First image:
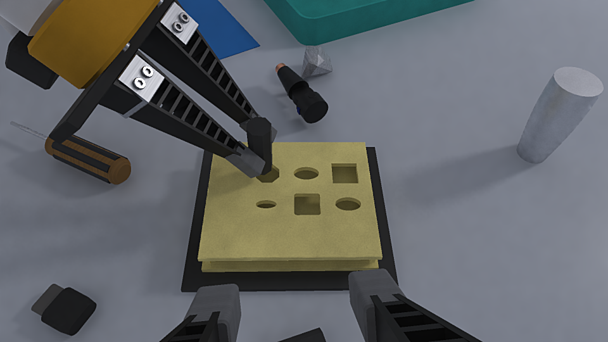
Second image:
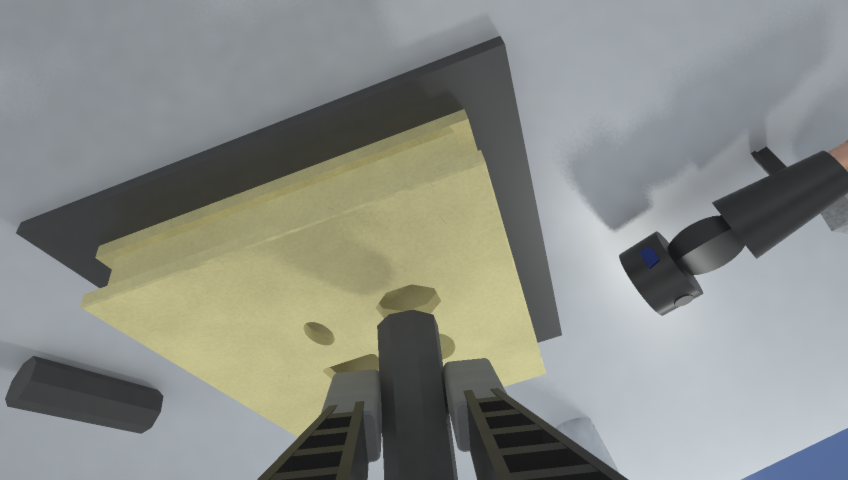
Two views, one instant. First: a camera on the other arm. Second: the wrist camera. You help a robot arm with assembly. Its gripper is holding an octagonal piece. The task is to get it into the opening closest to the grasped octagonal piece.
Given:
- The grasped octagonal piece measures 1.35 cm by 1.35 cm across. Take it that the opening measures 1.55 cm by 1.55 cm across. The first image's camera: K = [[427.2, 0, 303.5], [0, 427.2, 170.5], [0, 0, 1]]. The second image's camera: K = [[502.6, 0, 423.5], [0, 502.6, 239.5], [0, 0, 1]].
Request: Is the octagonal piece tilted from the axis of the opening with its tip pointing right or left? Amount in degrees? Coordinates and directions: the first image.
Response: 1° left

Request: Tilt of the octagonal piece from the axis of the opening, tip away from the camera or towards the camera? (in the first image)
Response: away

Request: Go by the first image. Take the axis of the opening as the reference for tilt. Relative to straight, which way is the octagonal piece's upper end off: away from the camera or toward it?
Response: Its upper end is off toward the camera.
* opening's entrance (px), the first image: [267, 173]
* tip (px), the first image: [261, 166]
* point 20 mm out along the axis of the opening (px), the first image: [266, 153]
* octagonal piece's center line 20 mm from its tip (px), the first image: [260, 147]
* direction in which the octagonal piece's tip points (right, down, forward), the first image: [-0.05, 0.56, 0.83]
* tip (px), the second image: [407, 325]
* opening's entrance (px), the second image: [408, 304]
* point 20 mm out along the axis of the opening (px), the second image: [423, 377]
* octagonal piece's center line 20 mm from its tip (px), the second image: [415, 409]
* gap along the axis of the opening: 7.9 mm
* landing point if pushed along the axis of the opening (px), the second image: [402, 298]
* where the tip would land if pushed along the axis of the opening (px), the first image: [262, 173]

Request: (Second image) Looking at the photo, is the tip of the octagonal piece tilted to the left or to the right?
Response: To the right.

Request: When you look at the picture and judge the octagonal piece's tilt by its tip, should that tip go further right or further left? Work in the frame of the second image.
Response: The tip should go further left.
